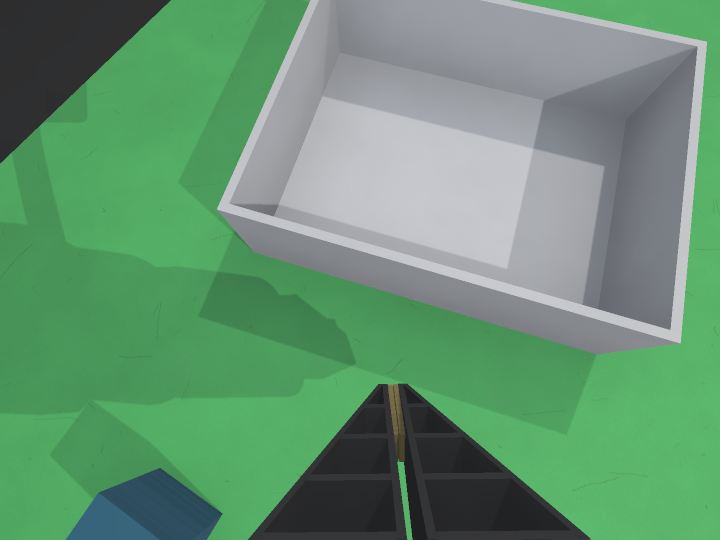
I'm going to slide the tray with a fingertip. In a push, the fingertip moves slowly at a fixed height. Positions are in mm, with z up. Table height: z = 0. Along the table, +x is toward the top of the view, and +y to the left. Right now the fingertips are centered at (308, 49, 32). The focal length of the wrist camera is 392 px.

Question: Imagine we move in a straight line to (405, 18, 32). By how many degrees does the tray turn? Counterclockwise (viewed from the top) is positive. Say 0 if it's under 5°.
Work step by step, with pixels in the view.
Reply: The push goes from (392, 396) to (452, 187).
In the view, it goes mostly up.
The center of mass is at (457, 165). Projected to the push's height, it's at (462, 152).
The push's line passes through the center of mass.
Pushing up, through the center of mass, slides it with almost no turn.
Answer: 0

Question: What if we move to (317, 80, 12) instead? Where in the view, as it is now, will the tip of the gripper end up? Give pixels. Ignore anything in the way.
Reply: (326, 374)
